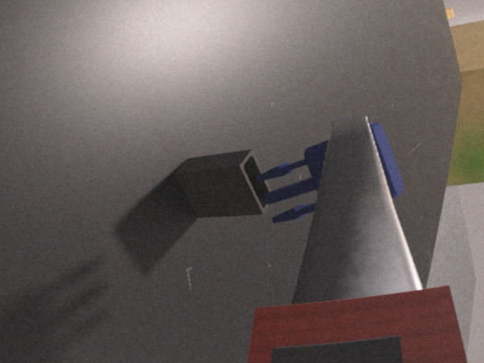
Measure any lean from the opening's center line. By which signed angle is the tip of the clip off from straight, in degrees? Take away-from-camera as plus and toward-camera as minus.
+4°
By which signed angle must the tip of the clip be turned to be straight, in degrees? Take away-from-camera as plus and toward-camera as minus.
-4°
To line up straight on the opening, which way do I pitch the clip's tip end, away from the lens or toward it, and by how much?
Toward the lens, 4°
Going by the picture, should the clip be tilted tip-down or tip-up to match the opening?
tip-up
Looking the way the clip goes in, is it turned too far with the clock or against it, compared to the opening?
With it
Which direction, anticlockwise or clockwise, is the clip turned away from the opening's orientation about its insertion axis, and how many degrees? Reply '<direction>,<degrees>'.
clockwise,24
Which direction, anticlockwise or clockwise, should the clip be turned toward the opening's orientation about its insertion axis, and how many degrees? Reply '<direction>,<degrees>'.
anticlockwise,24
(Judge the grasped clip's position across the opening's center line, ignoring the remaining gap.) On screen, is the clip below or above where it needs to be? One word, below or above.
below
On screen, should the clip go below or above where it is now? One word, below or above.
above
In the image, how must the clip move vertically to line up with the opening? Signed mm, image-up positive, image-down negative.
+5.5 mm
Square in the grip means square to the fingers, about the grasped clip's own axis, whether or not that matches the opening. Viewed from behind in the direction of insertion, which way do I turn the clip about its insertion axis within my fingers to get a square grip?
Anticlockwise
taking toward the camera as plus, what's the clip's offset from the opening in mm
+7.6 mm
